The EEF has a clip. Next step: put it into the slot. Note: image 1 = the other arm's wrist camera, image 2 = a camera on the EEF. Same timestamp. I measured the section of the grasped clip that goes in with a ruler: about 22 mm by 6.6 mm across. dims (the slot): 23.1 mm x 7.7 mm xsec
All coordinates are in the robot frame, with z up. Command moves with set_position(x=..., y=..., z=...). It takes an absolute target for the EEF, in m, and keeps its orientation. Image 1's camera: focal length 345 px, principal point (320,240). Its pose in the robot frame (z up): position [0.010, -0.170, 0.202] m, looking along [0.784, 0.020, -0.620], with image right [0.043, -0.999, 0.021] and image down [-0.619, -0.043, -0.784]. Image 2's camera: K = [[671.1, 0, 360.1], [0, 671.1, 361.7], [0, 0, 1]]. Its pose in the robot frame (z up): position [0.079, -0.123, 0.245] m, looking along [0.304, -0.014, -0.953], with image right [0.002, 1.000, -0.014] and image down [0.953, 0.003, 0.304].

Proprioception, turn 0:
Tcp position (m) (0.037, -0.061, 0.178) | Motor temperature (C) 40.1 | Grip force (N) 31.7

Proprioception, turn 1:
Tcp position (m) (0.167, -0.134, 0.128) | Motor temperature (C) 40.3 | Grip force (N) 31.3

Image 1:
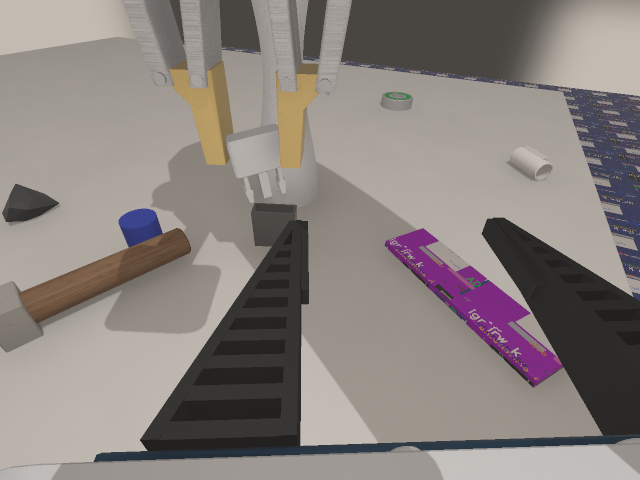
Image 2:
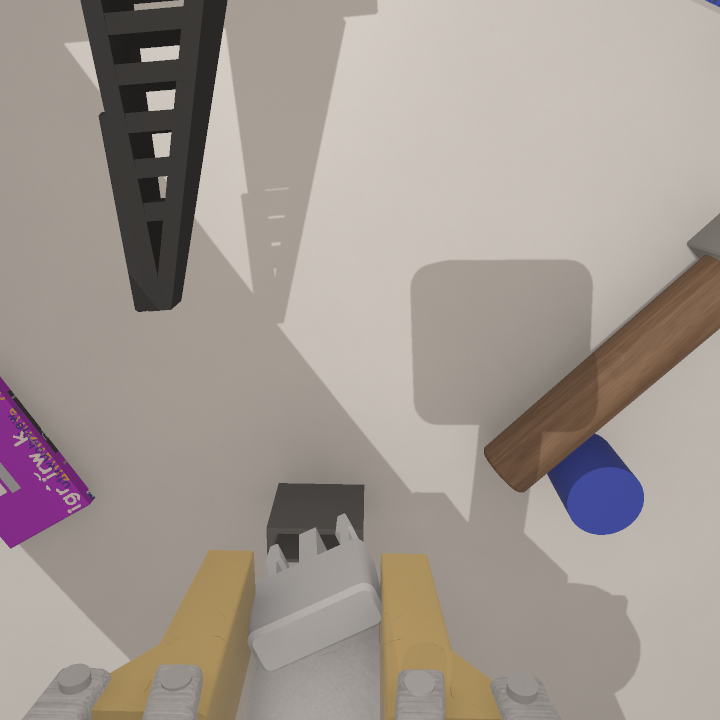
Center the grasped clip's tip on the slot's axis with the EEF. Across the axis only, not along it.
set_position(x=0.179, y=-0.135, z=0.128)

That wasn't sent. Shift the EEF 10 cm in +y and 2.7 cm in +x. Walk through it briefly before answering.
Now at (0.167, -0.134, 0.128)
Move by (0.027, 0.100, 0.000)
x: 0.167 + 0.027 = 0.194
y: -0.134 + 0.100 = -0.034
z: 0.128 + 0.000 = 0.128
Answer: set_position(x=0.194, y=-0.034, z=0.128)

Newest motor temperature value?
40.3 C
